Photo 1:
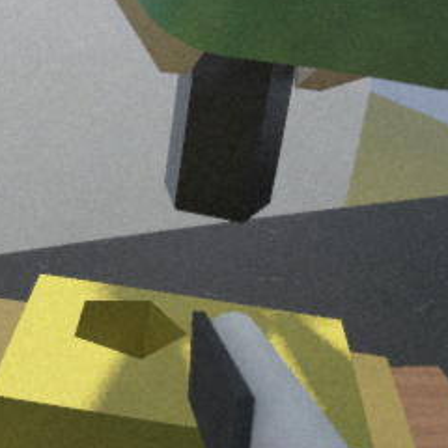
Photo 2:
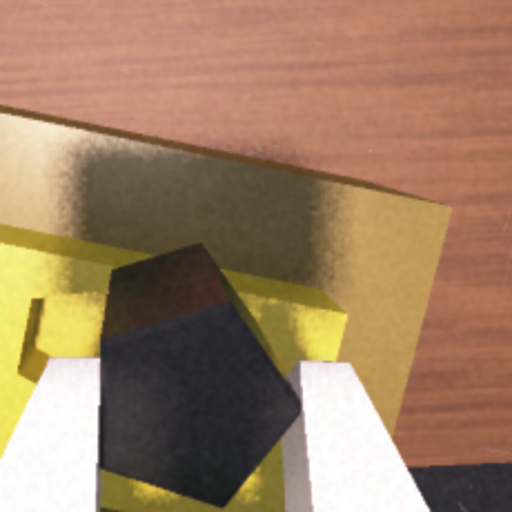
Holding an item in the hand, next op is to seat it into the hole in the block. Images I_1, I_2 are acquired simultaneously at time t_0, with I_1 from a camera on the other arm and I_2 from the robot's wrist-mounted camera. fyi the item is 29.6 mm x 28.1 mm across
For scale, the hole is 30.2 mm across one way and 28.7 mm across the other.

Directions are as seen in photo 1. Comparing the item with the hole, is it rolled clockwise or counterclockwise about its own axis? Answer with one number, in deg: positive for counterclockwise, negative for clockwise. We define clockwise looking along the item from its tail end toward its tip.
11
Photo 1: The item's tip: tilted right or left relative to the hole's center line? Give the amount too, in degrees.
0 deg
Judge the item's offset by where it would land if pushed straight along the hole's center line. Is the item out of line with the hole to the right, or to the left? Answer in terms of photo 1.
right
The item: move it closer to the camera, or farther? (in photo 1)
Closer
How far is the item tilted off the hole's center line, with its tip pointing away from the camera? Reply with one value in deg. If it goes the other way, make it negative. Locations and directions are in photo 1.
0
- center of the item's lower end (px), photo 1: (214, 201)
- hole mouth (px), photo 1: (127, 325)
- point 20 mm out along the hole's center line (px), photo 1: (136, 257)
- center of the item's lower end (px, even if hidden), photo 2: (174, 315)
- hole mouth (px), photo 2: (77, 347)
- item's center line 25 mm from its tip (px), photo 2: (181, 352)
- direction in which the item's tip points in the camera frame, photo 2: [0.00, -0.13, 0.99]
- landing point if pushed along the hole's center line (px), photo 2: (168, 283)
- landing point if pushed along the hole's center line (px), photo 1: (197, 299)
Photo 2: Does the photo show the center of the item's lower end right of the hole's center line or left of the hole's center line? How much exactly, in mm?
21.7 mm right
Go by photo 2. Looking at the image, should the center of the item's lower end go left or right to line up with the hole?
left
